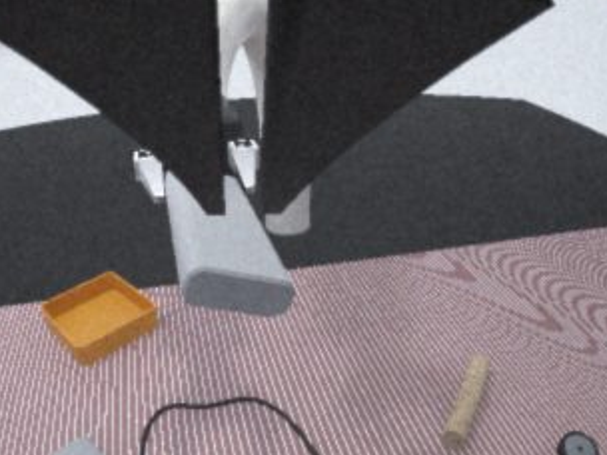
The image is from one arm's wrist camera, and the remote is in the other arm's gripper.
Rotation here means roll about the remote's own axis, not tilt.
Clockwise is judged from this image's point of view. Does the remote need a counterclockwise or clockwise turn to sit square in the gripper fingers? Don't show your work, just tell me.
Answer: Counterclockwise
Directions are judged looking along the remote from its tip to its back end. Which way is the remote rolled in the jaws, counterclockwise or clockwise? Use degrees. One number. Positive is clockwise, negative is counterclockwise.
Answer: +20
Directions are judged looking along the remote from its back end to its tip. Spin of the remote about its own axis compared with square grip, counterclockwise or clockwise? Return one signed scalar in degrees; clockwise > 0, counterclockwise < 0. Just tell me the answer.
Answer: -20
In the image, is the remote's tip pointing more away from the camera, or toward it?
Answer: Toward
